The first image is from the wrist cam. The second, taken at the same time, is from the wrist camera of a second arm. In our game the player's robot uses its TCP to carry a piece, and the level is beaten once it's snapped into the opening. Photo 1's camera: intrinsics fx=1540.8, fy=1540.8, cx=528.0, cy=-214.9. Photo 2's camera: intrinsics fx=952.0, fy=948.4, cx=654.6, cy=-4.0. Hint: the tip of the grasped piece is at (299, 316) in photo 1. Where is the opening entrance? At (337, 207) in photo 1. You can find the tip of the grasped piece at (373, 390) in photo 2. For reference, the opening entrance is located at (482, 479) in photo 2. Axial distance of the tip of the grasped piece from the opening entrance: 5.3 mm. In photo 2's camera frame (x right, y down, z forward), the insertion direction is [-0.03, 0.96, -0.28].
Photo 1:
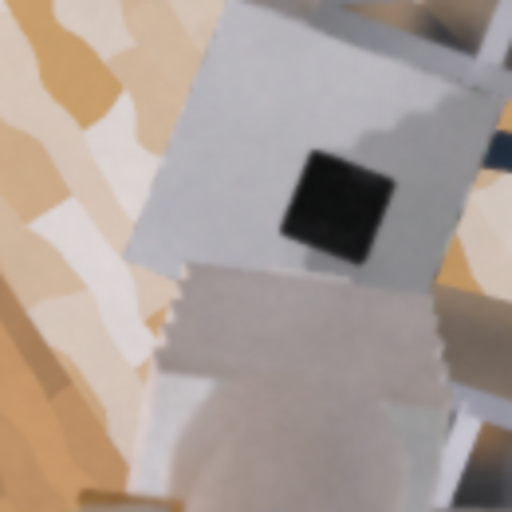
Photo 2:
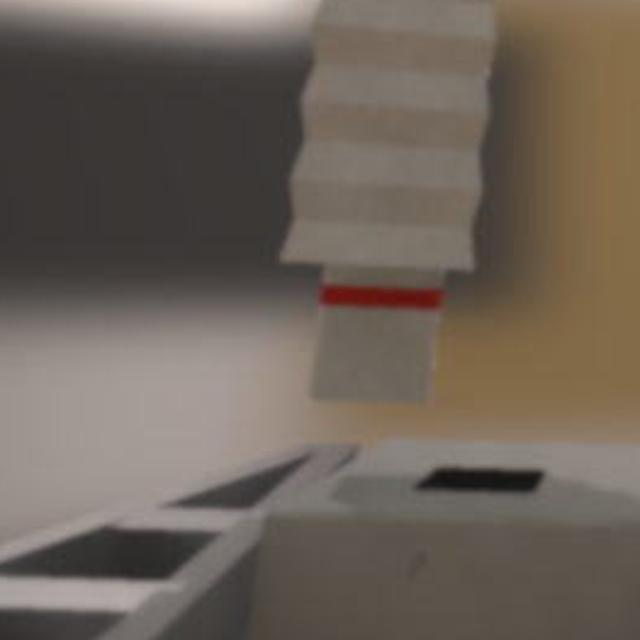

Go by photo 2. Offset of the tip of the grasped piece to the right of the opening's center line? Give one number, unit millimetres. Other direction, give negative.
-7.6
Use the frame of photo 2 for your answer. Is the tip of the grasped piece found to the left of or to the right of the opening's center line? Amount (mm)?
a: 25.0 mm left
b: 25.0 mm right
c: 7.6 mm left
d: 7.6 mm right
c
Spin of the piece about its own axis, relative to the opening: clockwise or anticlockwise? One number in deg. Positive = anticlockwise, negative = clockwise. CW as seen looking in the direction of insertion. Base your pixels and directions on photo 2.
12
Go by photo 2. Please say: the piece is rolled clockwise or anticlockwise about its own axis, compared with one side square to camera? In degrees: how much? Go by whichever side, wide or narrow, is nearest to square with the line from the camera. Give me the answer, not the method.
clockwise, 4 degrees
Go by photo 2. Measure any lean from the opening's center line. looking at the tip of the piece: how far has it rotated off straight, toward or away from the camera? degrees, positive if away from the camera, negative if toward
+5°
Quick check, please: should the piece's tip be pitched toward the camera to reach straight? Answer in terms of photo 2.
Yes
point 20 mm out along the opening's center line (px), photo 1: (312, 279)
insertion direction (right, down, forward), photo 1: [-0.04, 0.02, 1.00]
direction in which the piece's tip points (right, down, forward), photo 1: [-0.12, 0.02, 0.99]
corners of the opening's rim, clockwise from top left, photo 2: (409, 490), (437, 466), (547, 469), (534, 494)
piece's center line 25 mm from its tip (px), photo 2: (415, 28)
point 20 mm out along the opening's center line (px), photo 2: (504, 175)
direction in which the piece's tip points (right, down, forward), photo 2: [-0.06, 0.98, -0.21]
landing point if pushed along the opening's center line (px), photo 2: (364, 477)
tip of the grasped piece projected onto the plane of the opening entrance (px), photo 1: (306, 295)
